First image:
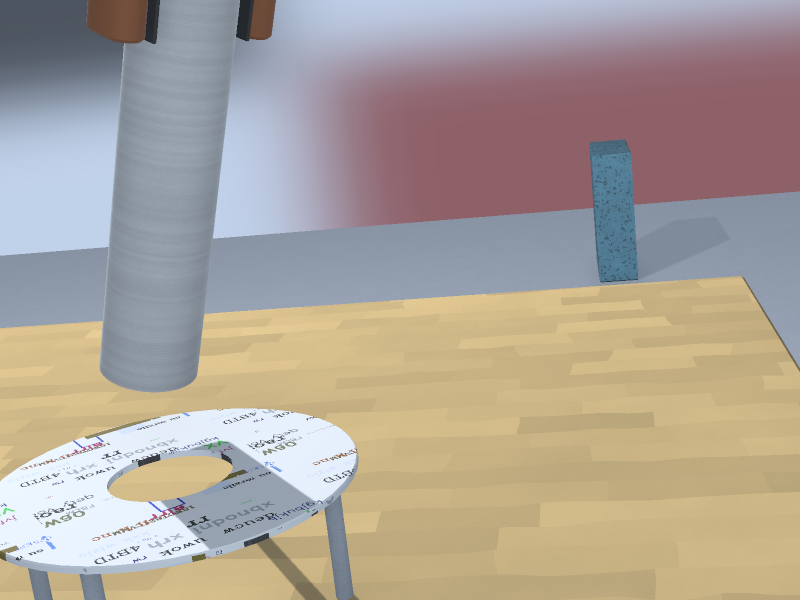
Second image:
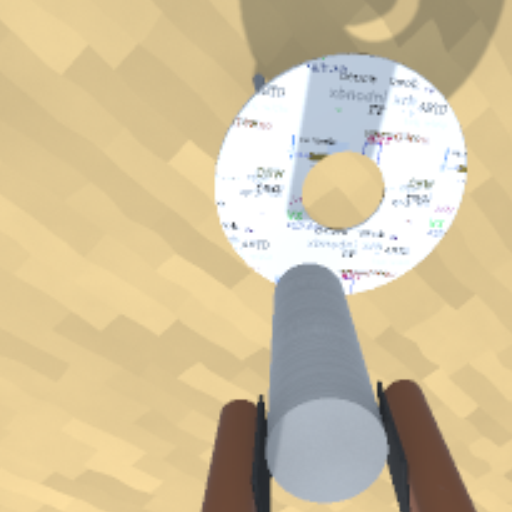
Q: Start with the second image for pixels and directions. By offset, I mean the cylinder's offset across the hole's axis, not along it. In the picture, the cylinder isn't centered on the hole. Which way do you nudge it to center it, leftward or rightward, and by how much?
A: Rightward, 27.7 mm
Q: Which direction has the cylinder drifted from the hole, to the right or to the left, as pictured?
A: It has drifted to the left.
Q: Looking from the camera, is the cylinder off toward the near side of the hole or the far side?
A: Far side
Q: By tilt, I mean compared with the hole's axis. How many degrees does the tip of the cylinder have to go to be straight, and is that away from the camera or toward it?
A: 18°, toward the camera
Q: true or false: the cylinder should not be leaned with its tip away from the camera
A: true
